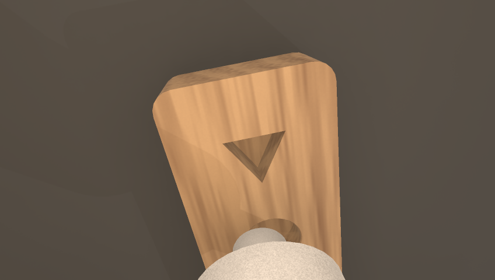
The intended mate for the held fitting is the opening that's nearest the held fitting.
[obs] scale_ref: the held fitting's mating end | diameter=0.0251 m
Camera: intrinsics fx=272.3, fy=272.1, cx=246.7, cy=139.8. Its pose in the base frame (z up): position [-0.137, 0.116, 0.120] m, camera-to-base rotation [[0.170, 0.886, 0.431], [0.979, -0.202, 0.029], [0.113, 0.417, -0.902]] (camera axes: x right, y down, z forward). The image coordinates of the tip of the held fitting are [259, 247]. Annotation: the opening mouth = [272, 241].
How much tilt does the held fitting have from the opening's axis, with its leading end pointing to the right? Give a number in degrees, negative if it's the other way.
1
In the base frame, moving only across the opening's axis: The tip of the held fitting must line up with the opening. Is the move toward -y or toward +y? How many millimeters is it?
7 mm +y
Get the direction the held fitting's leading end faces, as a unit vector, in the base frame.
[-0.01, 0.01, -1.00]
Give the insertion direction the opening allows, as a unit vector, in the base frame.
[0.00, 0.00, -1.00]
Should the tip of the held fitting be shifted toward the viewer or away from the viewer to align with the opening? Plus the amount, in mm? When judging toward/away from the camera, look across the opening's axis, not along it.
2 mm away
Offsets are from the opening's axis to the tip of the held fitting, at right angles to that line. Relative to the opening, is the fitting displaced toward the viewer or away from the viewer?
Toward the viewer
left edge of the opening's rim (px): [244, 248]
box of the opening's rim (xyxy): [244, 219, 301, 262]
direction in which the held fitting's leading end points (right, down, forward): [-0.10, -0.43, 0.90]
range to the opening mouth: 13.8 cm
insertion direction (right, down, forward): [-0.11, -0.42, 0.90]
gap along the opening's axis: 3 mm
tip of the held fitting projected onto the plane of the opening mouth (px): [258, 242]
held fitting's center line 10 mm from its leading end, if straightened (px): [263, 265]
